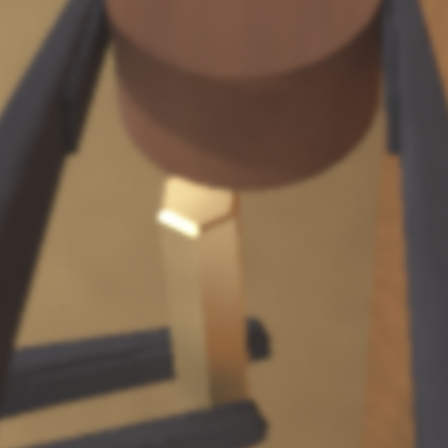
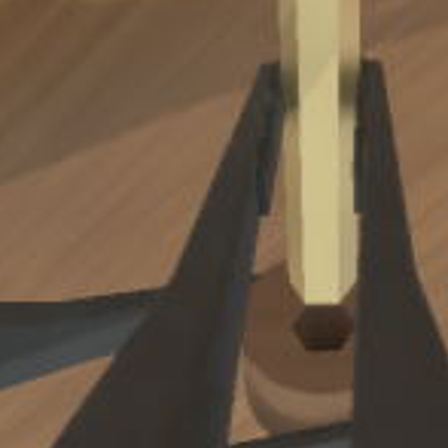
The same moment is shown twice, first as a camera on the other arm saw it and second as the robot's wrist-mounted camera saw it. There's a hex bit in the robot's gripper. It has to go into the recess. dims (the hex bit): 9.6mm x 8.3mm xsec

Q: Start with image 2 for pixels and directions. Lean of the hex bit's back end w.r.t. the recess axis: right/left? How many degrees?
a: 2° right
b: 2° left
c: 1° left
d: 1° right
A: a
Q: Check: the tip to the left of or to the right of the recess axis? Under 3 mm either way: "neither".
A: neither
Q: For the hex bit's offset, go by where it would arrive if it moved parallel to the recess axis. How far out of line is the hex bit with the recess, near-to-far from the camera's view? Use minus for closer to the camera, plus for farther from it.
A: -4.6 mm
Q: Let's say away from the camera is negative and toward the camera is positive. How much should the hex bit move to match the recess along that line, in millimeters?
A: -4.6 mm
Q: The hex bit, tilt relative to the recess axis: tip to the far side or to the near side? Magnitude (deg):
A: 0°
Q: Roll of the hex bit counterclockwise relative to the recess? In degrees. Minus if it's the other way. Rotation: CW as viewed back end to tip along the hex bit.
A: 0
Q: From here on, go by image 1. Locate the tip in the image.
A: x=198, y=196
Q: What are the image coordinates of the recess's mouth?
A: x=233, y=93
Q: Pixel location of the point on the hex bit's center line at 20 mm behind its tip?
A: x=207, y=306
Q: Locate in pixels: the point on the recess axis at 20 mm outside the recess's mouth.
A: x=240, y=221
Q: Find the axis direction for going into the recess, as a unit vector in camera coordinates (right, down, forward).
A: [0.00, -0.80, -0.61]
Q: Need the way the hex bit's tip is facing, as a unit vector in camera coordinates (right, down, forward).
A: [0.00, -0.77, -0.63]
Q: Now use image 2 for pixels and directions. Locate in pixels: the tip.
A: x=322, y=282
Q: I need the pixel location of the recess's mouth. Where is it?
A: x=324, y=327
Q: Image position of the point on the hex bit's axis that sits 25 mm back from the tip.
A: x=321, y=162
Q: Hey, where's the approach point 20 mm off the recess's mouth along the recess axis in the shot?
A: x=318, y=242
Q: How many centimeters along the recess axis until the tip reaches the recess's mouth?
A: 1.67 cm
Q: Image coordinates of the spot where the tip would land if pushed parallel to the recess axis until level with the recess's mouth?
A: x=327, y=352
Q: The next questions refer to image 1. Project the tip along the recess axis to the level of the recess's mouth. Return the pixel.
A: x=190, y=89
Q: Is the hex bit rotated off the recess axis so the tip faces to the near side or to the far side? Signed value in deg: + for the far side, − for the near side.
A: -2
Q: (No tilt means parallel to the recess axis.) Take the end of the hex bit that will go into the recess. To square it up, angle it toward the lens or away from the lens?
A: Away from the lens
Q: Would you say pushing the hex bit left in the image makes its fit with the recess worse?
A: Yes
